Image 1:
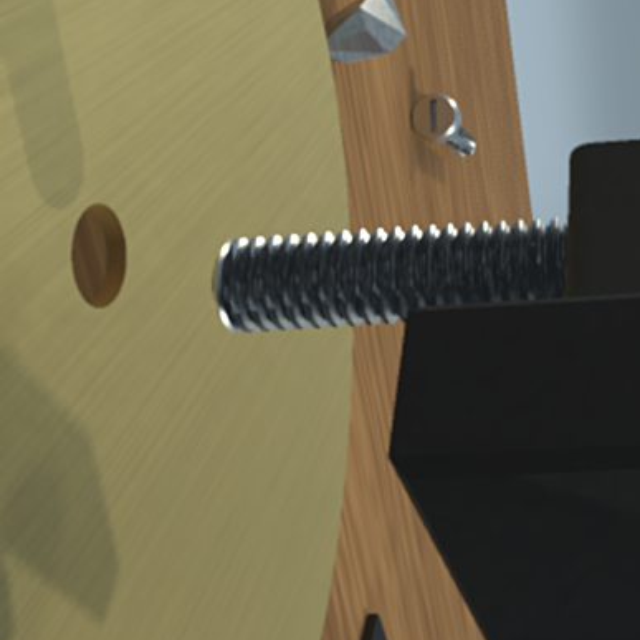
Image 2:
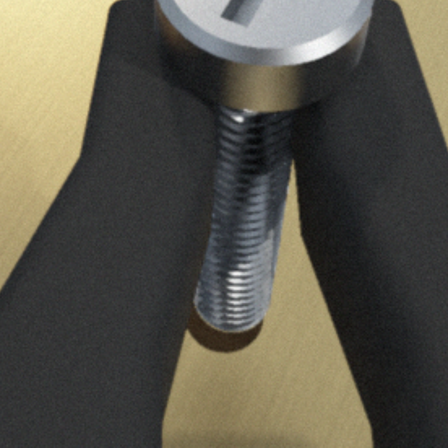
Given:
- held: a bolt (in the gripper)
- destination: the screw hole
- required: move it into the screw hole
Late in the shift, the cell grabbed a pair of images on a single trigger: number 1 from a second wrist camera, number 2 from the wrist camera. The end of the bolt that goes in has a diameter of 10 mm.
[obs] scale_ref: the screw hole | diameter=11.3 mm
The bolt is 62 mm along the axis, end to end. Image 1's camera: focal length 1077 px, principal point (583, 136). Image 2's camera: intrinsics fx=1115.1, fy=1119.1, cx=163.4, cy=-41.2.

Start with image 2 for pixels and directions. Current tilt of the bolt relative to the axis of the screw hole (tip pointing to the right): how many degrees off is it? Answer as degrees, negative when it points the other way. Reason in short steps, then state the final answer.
Tip at (231, 297)
50 mm back along its center line: (255, 55)
If it were straight, that would be at (255, 55)
The difference has a component of 0.4 px to the right
At about 10.74 px/mm, that's 0.4 / 10.74 = 0.0 mm
Its tail end leans asin(0.0 / 50) = 0° that way
So: 0

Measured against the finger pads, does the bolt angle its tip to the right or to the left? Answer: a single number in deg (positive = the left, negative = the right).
0

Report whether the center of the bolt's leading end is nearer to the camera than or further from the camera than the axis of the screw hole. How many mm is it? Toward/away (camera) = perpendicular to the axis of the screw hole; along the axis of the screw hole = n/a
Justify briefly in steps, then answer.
Image 2: tip at (231, 297), screw hole at (223, 313)
Image 1: tip at (230, 285), screw hole at (100, 255)
Let g be the gap along the axis, d the offset away from image 2's camera, and s the offset to the right in image 2
s ≈ 0.8 mm
In image 2 it looks 2.1 mm out along the axis: 0.42 g + 0.91 d - 0.01 s = 2.1
In image 1 it looks 12.2 mm out along the axis: 0.88 g + 0.34 d + 0.34 s = 12.2
Solving: g = 15.4 mm, d = -4.8 mm
So: nearer, 4.8 mm

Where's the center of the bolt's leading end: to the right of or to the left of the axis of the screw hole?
right

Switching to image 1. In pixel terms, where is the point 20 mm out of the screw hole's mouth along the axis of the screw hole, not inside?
(281, 243)

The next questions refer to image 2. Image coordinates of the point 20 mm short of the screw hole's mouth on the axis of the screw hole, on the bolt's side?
(230, 244)

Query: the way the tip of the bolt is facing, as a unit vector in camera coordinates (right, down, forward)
[0.00, 0.67, 0.74]

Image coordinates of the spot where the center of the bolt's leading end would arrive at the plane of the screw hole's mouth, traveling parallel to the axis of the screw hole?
(226, 347)

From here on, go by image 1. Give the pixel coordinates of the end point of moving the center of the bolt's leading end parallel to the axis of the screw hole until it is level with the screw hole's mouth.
(87, 294)

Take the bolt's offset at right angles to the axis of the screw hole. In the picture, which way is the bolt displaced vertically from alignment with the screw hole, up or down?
Down

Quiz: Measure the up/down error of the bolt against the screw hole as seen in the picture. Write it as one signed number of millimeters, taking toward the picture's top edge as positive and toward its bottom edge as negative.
-4.0 mm
